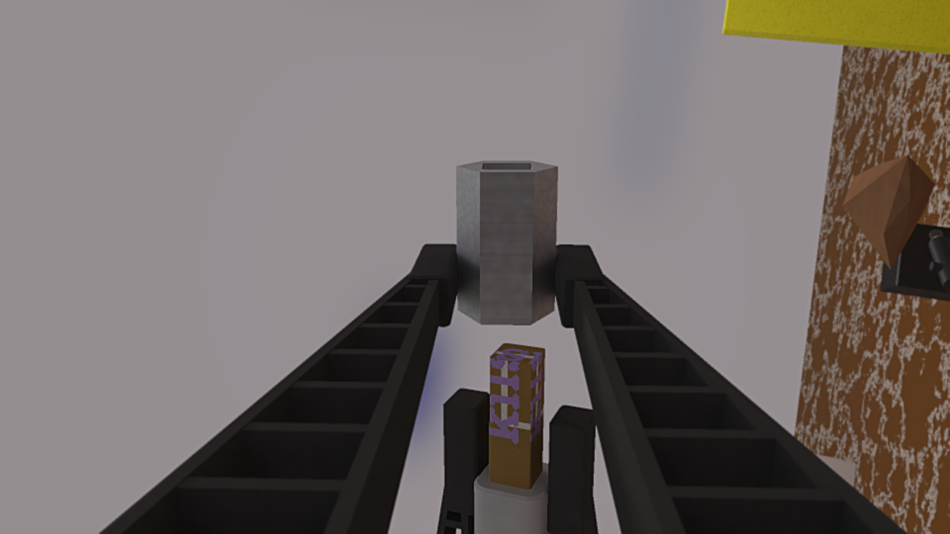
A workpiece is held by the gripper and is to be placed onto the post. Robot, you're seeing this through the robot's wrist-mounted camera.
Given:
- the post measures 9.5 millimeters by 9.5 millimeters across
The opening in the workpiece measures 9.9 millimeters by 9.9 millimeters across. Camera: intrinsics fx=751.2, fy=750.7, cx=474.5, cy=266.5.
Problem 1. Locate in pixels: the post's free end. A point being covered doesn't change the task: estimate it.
(517, 352)
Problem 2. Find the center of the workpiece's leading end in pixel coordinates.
(505, 311)
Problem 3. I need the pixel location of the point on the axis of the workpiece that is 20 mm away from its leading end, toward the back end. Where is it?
(506, 218)
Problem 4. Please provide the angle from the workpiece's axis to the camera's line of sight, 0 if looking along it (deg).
72 degrees
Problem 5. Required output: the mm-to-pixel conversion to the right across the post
4.8
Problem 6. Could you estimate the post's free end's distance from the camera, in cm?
15.9 cm
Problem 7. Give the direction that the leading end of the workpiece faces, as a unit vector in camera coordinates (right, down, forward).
[0.00, 0.97, 0.26]
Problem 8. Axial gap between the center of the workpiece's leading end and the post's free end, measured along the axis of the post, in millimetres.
9 mm
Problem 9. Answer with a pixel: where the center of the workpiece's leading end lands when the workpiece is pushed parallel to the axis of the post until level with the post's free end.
(505, 349)
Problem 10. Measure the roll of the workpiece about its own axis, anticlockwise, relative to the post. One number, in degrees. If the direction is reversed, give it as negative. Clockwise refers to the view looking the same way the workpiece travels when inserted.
20
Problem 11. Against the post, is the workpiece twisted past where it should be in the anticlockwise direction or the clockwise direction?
anticlockwise
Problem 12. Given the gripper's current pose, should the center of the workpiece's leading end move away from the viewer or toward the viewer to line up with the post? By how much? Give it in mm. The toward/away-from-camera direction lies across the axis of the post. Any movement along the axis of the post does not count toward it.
toward, 2 mm
